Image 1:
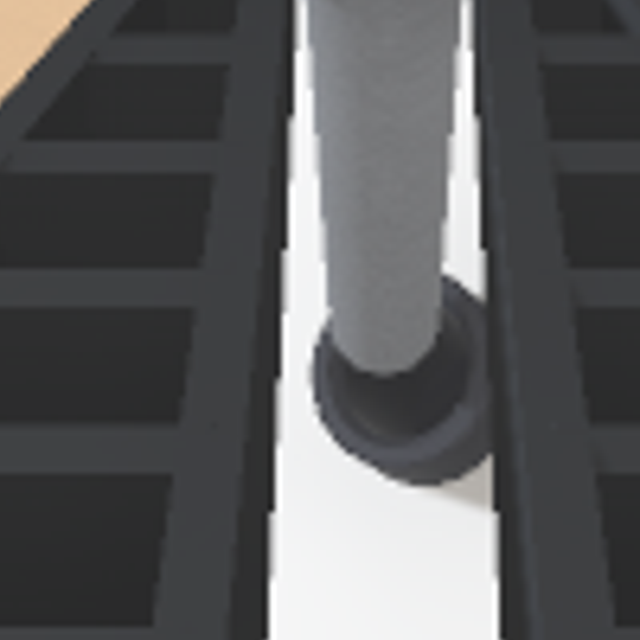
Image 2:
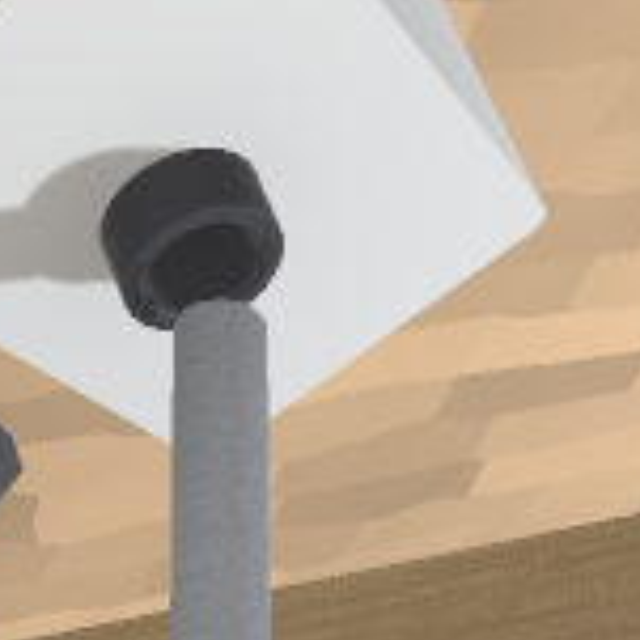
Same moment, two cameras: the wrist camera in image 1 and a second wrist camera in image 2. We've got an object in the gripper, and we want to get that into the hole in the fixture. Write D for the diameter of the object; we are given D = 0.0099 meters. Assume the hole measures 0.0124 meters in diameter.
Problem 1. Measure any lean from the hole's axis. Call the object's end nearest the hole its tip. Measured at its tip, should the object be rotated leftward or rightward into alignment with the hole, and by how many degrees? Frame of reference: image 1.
Rightward, 20°
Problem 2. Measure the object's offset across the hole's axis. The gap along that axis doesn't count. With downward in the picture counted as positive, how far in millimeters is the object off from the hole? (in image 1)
-3 mm
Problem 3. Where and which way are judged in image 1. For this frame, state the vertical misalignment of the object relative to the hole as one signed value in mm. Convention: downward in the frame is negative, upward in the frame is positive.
+3 mm
